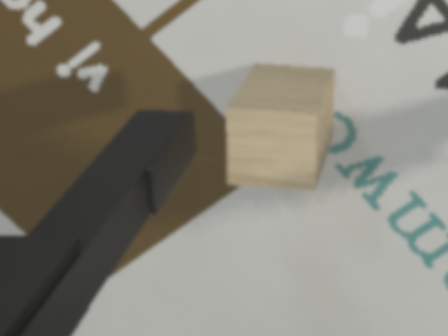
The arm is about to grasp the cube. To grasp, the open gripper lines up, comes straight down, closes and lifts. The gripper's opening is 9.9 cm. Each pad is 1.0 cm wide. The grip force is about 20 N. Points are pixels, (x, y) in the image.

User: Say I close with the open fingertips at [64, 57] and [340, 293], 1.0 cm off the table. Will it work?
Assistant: No.
